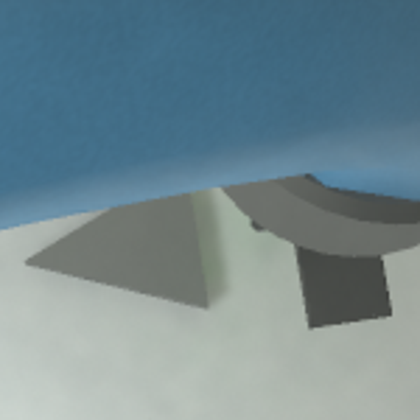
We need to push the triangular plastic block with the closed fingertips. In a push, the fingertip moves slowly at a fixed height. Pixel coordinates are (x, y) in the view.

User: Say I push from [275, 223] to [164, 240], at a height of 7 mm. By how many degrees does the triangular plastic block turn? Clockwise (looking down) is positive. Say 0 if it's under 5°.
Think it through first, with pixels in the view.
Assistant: In the view, it goes mostly left.
The center of mass is at [139, 245].
The push's line passes through the center of mass.
Pushing left, through the center of mass, slides it with almost no turn.
Answer: 0
